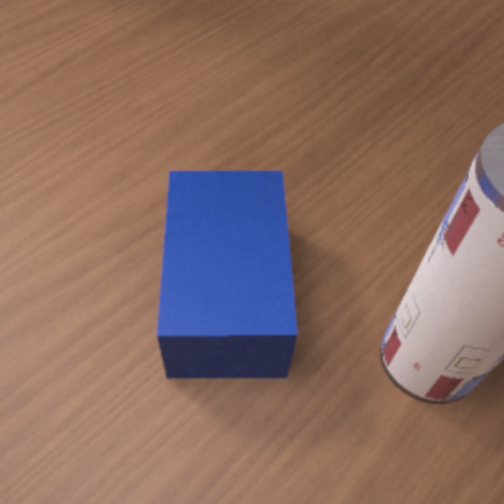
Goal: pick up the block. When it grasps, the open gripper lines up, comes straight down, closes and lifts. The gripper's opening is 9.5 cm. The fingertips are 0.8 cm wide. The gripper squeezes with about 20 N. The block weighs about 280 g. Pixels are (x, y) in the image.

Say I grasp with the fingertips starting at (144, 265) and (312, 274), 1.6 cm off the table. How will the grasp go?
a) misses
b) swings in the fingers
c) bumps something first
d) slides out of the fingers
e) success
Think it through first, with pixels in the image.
Way in: clear.
The fingers overlap it by 3.0 cm from their tips.
Width at the pads: 6.4 cm
Once gripped, the pads press on it head-on.
Weight: about 280 g
Center of mass: (226, 270), 0.7 cm horizontally from the middle of where it's gripped
The pads can hold that.
Answer: e
